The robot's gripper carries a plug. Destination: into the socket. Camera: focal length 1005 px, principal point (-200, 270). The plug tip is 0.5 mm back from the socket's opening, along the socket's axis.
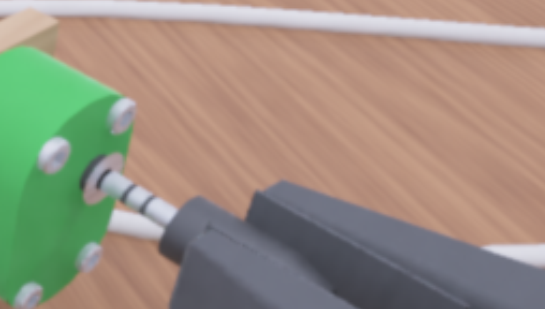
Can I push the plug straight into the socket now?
Yes. It's lined up and straight, so push it straight in.
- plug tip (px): (106, 180)
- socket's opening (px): (103, 178)
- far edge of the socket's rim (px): (108, 181)
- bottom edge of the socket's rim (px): (96, 189)
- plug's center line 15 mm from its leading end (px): (187, 229)
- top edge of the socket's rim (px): (110, 168)
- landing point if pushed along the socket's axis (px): (103, 178)
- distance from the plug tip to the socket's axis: 0.0 mm
